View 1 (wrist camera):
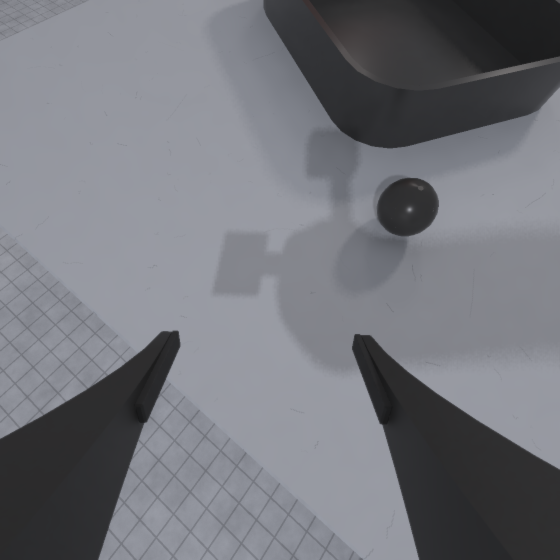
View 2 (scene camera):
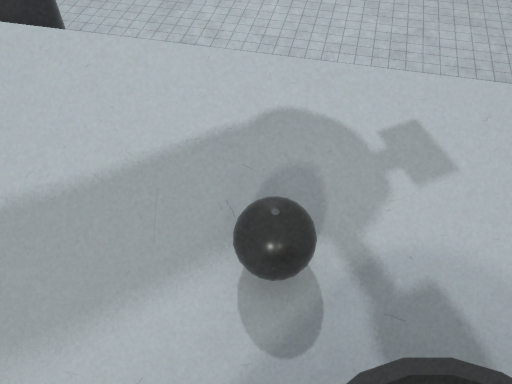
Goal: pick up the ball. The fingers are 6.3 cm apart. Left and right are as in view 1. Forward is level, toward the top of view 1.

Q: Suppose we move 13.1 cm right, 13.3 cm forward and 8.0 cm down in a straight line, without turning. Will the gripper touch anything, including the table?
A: Yes.
